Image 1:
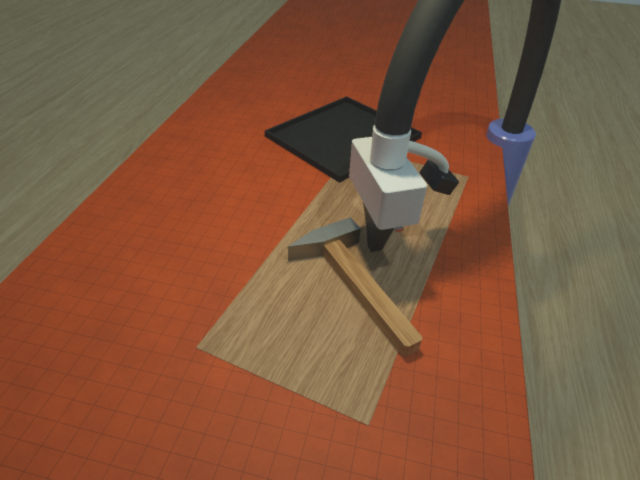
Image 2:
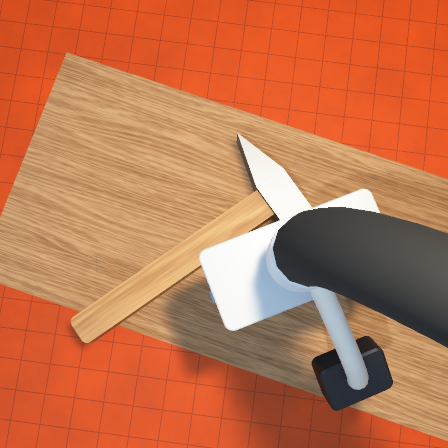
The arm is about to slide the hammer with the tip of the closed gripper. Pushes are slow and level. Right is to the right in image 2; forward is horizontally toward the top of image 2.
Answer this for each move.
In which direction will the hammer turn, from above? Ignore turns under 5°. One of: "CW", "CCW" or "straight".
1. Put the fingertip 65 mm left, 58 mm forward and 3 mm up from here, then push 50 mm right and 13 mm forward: straight
